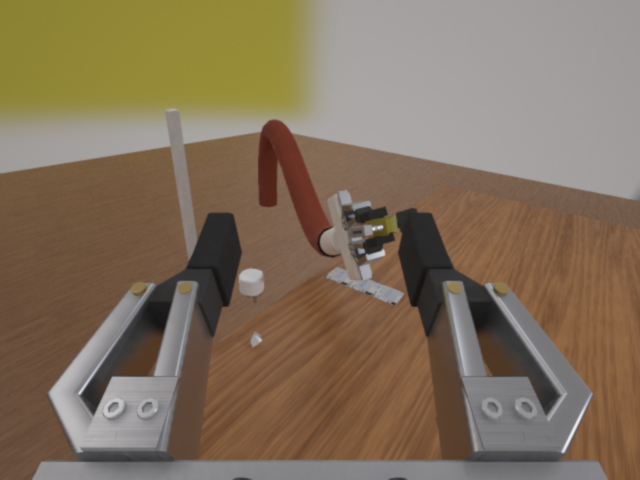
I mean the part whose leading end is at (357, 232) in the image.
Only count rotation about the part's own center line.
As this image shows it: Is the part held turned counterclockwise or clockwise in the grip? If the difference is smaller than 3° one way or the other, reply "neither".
Clockwise
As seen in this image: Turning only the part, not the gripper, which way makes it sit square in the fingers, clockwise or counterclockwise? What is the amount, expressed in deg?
7° counterclockwise
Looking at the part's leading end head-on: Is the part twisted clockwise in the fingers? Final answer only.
Yes
